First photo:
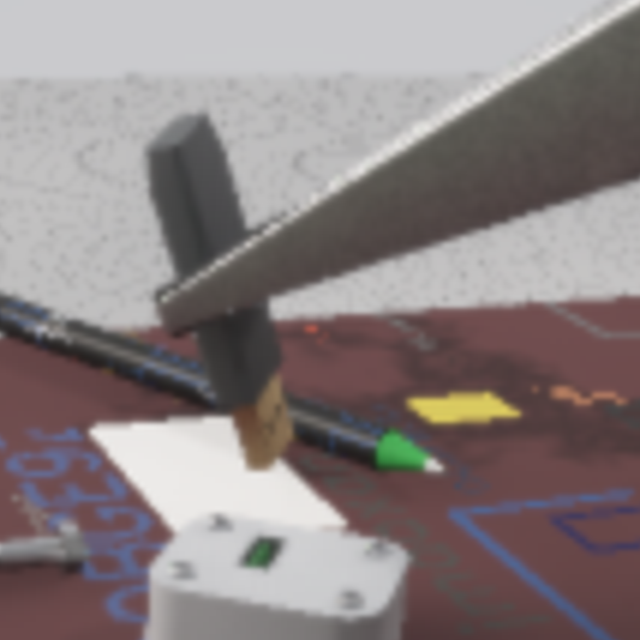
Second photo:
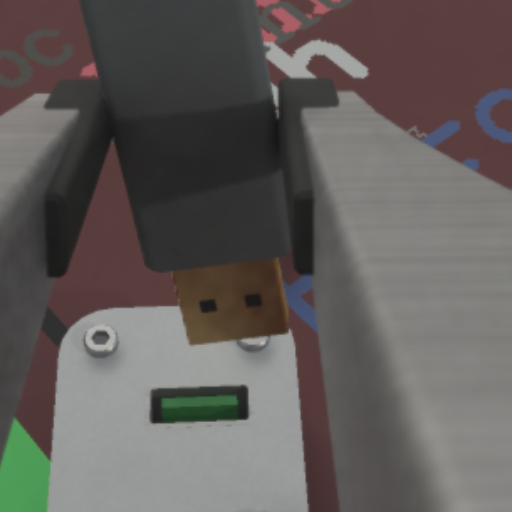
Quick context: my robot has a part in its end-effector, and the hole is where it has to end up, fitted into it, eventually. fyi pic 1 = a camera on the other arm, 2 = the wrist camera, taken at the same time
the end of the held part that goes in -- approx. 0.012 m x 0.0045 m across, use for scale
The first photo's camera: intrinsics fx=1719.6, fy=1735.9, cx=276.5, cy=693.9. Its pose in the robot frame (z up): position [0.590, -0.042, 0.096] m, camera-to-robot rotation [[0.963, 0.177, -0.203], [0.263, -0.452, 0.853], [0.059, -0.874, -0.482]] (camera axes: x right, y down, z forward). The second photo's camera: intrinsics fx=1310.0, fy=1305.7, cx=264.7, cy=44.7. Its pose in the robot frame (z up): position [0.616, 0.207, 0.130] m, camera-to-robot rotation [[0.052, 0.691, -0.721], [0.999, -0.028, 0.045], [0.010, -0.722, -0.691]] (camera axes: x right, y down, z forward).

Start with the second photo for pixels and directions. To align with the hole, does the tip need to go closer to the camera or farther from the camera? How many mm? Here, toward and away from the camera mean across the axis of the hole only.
0.9 mm closer
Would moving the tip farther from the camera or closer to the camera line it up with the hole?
Closer
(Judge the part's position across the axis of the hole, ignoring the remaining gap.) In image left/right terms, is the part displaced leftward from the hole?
No
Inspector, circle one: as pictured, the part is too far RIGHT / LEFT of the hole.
Right
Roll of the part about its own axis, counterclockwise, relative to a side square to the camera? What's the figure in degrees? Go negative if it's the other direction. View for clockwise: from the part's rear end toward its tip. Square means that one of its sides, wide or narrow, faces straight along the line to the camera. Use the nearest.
-9
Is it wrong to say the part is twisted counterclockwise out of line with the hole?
Yes
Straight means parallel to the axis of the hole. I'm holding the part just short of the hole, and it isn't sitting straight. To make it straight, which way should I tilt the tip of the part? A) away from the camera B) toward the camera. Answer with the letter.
A
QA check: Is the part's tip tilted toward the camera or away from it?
The tip is tilted 17° toward the camera.
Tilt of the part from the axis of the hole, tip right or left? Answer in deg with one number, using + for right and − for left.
+9
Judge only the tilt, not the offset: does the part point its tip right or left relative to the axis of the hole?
Right
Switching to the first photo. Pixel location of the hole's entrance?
(262, 552)
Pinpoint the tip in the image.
(271, 452)
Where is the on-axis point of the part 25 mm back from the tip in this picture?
(228, 307)
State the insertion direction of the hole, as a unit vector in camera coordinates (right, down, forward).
[-0.06, 0.87, 0.48]
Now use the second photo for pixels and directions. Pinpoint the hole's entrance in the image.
(199, 404)
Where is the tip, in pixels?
(239, 328)
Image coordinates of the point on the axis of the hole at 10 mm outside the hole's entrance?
(197, 360)
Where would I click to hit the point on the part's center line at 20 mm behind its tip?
(209, 190)
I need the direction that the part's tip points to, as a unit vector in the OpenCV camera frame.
[0.16, 0.88, 0.45]
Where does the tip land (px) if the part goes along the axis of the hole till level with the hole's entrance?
(239, 396)
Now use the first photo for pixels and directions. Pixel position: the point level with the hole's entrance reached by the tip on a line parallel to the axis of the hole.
(265, 539)
